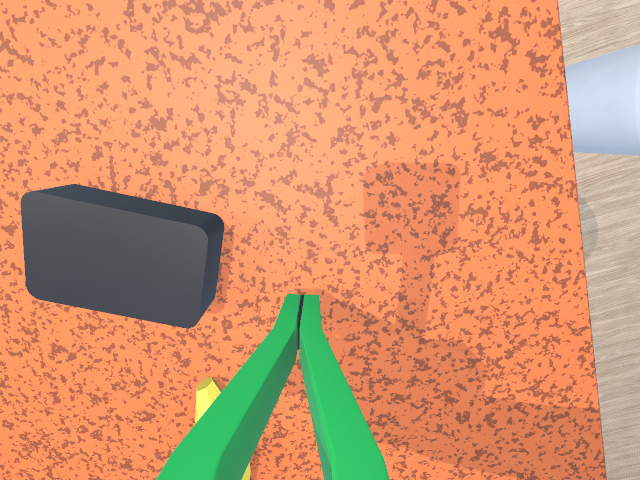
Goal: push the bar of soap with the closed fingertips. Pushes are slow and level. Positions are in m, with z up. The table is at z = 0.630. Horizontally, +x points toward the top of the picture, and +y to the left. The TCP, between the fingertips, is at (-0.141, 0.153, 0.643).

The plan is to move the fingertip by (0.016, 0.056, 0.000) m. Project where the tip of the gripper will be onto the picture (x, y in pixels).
(183, 277)

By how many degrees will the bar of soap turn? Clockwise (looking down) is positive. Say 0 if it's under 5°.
0
